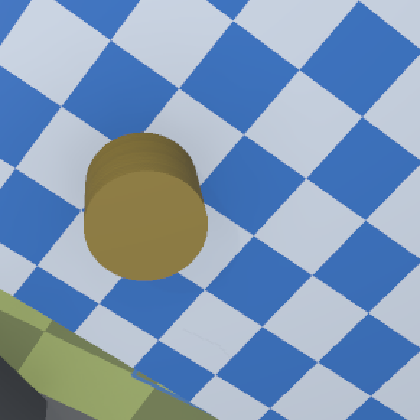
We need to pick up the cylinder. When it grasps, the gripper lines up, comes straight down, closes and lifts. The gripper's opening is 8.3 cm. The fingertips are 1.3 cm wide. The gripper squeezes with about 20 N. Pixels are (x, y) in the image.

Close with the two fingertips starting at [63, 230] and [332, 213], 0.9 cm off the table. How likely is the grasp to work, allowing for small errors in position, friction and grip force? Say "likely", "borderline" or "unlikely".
borderline
